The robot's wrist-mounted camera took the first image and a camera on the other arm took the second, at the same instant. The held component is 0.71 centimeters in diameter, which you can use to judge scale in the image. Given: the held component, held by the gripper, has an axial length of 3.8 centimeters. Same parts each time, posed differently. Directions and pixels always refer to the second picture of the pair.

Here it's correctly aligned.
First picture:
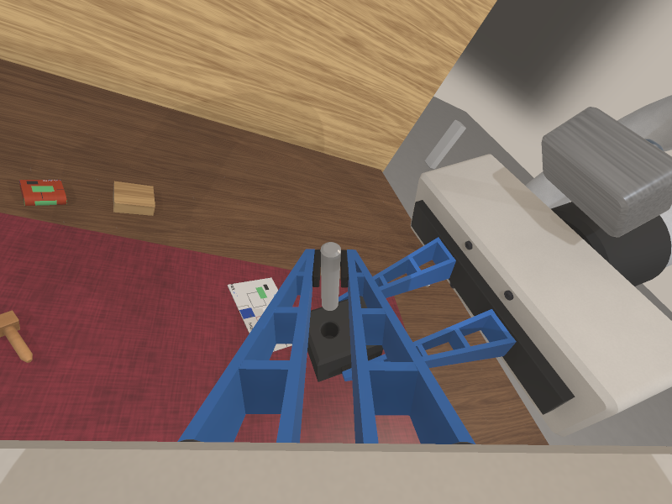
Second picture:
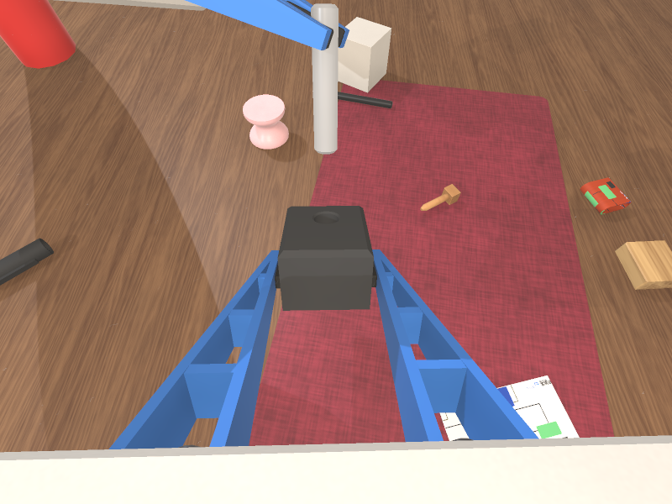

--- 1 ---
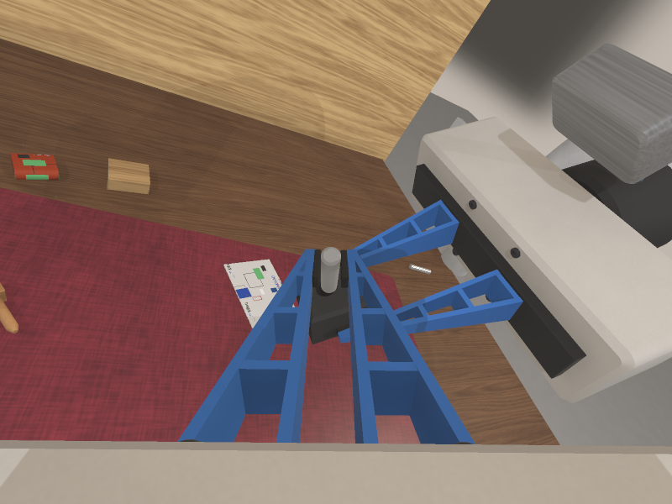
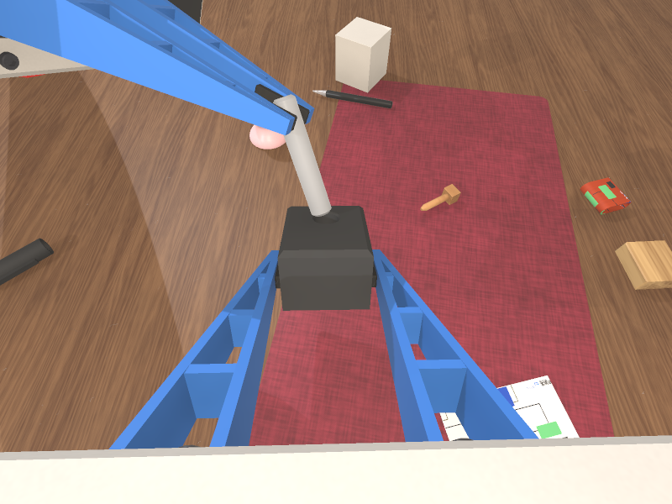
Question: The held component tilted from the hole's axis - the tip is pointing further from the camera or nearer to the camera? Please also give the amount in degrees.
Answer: nearer, 5°

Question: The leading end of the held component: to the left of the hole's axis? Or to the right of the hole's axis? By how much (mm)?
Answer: left, 1 mm

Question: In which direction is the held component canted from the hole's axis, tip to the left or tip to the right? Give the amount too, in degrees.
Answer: right, 17°
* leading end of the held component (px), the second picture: (322, 213)
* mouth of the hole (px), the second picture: (326, 217)
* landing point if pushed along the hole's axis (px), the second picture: (322, 219)
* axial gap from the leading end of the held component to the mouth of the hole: 2 mm

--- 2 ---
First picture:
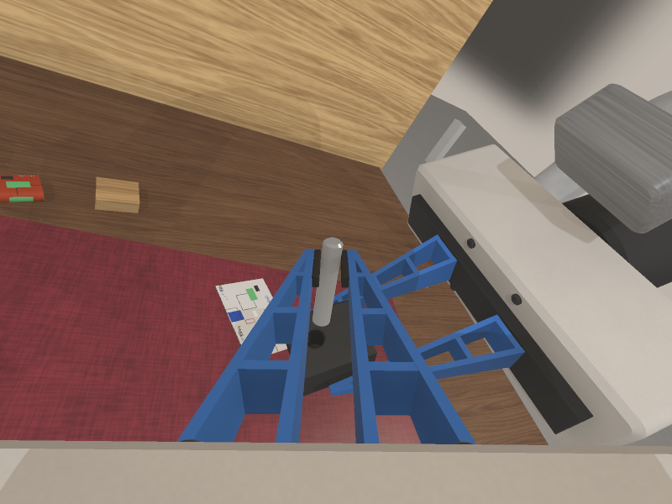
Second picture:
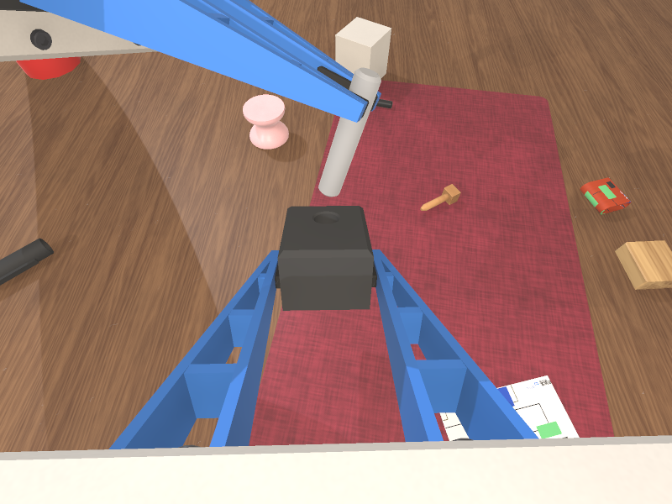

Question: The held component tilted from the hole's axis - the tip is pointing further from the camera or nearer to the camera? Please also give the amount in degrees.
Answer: further, 14°

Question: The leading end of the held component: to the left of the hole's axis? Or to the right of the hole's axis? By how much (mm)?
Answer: right, 1 mm

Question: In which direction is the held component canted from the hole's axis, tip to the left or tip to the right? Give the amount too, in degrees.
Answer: left, 16°
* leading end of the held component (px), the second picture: (328, 191)
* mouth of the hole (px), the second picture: (326, 217)
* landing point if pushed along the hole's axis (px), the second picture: (328, 221)
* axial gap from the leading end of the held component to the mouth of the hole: 11 mm

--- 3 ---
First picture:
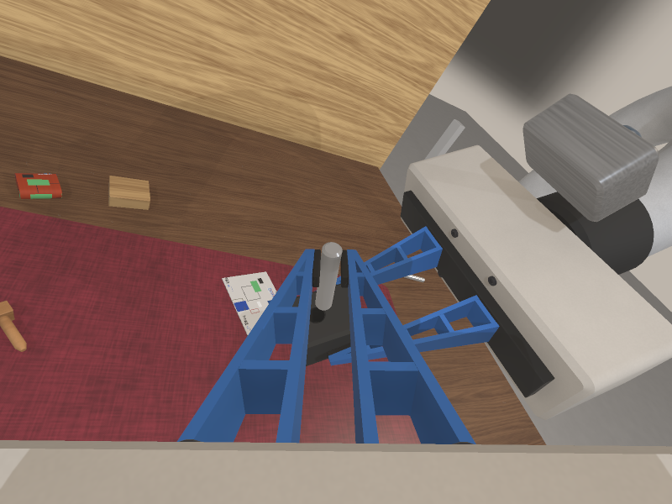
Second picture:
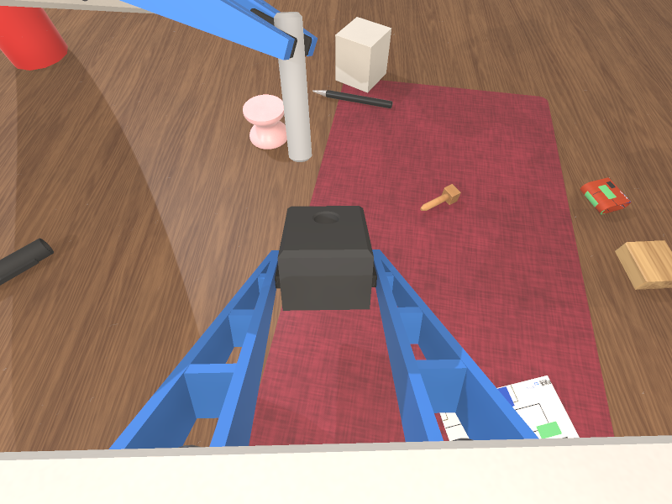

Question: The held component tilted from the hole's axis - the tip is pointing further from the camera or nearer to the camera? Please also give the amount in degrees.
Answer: further, 5°

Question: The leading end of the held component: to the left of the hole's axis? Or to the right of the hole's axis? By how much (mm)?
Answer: left, 8 mm

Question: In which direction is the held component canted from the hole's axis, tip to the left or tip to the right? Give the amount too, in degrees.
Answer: right, 2°
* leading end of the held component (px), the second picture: (300, 158)
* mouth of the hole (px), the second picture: (326, 217)
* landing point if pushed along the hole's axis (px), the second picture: (303, 219)
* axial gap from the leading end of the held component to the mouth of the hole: 21 mm

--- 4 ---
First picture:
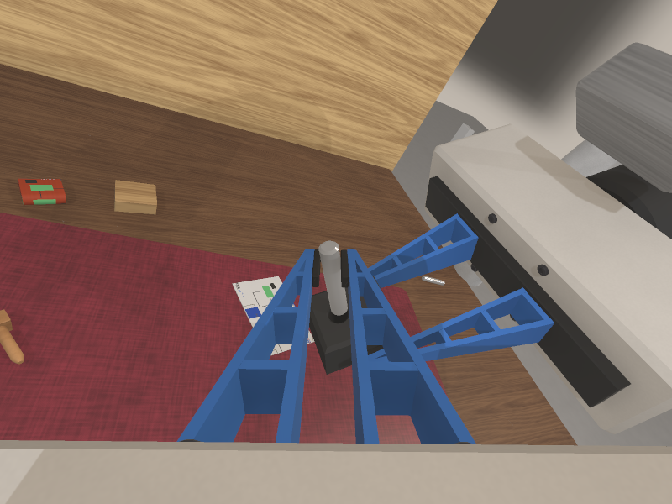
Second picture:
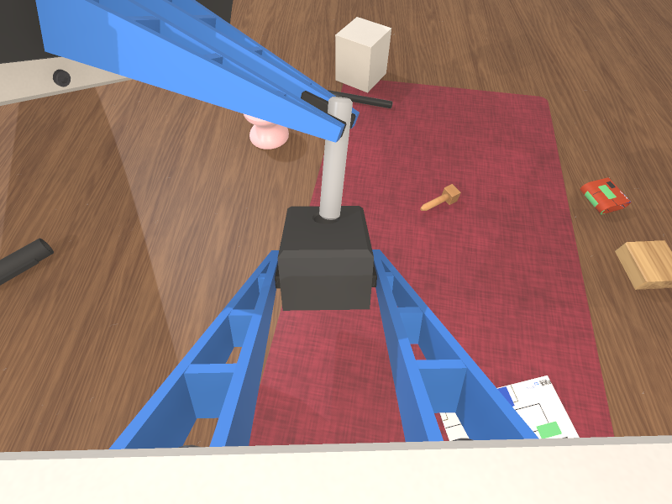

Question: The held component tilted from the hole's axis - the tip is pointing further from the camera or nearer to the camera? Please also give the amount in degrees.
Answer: nearer, 4°

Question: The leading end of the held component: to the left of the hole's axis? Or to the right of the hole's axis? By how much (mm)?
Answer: right, 1 mm

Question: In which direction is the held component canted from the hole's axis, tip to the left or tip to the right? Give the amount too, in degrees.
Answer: left, 5°
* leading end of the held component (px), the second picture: (329, 216)
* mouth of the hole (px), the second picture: (326, 217)
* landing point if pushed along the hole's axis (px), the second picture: (329, 218)
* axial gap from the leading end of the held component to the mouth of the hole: 1 mm

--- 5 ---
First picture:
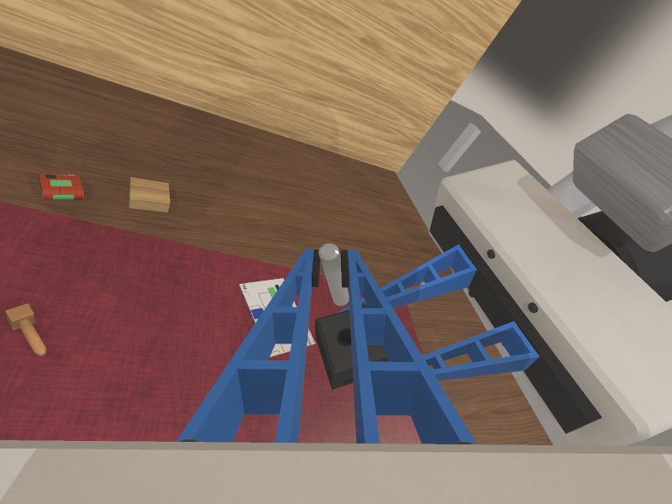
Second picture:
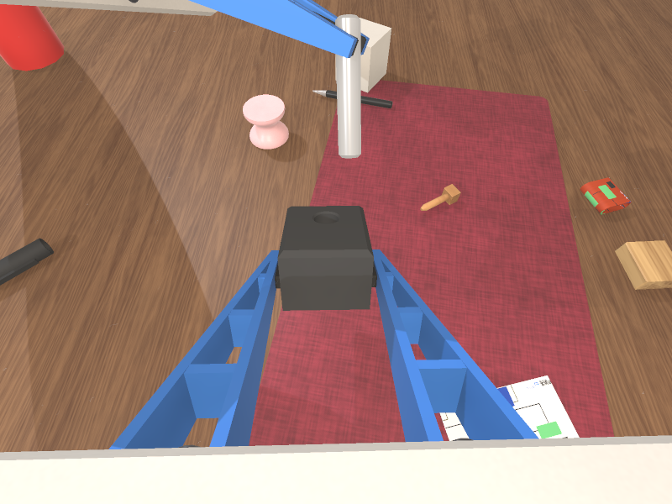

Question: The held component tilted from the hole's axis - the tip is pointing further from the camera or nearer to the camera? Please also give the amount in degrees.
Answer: nearer, 10°

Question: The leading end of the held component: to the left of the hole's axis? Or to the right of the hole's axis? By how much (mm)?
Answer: right, 8 mm

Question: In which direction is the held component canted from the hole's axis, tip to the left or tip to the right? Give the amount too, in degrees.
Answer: right, 2°
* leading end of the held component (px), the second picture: (349, 157)
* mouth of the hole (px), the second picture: (326, 217)
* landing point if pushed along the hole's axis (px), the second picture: (348, 216)
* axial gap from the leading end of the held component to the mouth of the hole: 21 mm
